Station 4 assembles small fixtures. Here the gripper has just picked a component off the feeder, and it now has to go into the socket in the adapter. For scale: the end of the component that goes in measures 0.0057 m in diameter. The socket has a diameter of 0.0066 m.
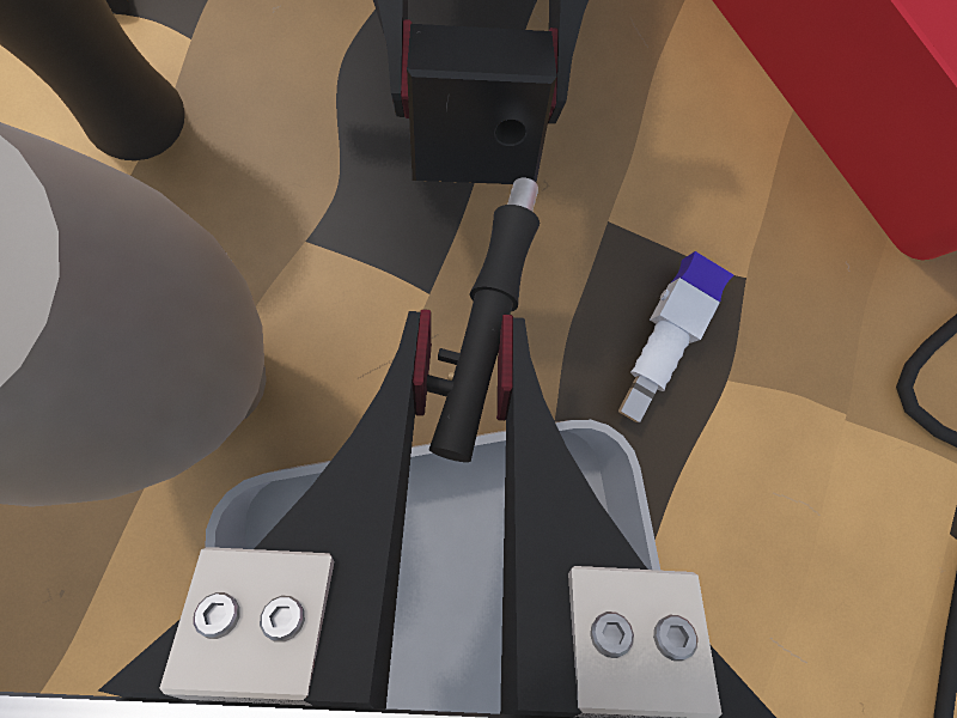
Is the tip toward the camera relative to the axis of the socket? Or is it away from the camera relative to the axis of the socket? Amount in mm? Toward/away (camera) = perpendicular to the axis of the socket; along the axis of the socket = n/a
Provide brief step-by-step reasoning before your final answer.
Tip at (526, 186), socket at (510, 133)
Gap along the axis ≈ 8.0 mm
Pushed straight in, it lands at (524, 160)
Its miss has a component of 28.8 px away from the camera
Scale that way ≈ 3.57 px/mm
Offset = 28.8 / 3.57 = 8.1 mm
So: away, 8.1 mm
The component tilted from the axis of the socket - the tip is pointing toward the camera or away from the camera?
toward
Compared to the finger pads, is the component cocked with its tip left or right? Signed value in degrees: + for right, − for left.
12
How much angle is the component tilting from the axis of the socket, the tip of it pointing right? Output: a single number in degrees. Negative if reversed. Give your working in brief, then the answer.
Tip at (526, 186)
50 mm back along its center line: (467, 392)
If it were straight, that would be at (538, 387)
The difference has a component of 72.5 px left
At about 5.36 px/mm, that's 72.5 / 5.36 = 13.5 mm
Its rear end leans asin(13.5 / 50) = 16° that way, so its tip points right
So: 16
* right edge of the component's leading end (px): (538, 187)
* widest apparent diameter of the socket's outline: 30 px
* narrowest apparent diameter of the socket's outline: 24 px
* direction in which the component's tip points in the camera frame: [0.25, -0.90, 0.36]
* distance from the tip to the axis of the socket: 8.5 mm
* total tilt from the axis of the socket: 17°
